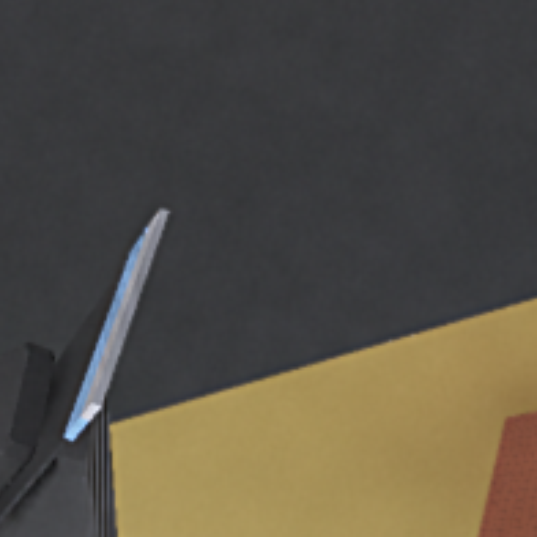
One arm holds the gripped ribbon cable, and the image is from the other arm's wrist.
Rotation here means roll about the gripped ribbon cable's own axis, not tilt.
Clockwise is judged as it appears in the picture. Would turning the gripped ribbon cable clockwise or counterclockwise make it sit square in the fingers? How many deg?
9° counterclockwise

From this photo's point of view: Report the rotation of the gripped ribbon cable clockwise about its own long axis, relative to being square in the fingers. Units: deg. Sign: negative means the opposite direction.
9
